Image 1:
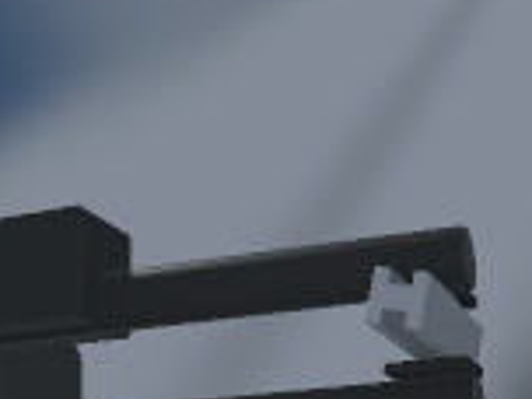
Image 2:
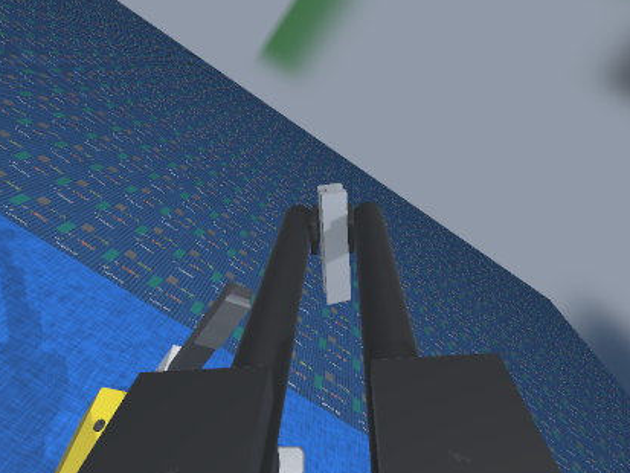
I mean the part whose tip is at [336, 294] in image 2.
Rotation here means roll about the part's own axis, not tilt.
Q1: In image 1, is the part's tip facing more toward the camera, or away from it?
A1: toward
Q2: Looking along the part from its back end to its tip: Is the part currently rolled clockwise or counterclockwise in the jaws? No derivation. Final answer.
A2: counterclockwise
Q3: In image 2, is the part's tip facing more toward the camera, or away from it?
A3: away
